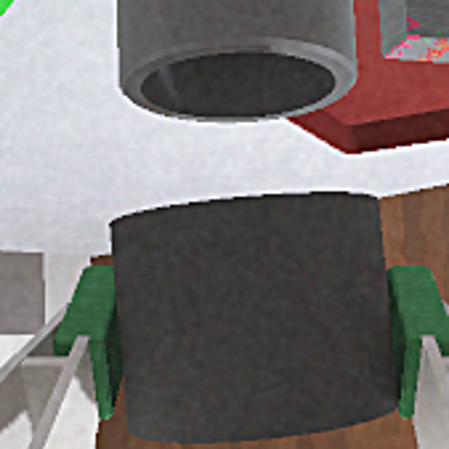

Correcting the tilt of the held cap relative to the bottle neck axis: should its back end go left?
yes

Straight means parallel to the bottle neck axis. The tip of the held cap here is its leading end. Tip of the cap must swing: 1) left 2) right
2

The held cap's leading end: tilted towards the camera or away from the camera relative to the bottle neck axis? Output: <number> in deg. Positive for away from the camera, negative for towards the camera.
-4.3

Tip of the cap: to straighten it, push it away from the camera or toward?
Away
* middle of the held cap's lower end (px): (244, 212)
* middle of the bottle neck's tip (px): (238, 89)
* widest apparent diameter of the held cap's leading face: 269 px
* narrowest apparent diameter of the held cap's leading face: 28 px
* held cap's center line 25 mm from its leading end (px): (260, 383)
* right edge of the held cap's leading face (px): (376, 200)
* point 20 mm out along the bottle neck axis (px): (244, 225)
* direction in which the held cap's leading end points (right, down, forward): [-0.09, -1.00, 0.03]
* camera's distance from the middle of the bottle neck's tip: 11.5 cm

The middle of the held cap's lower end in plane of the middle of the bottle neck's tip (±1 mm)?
no
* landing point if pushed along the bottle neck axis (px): (239, 94)
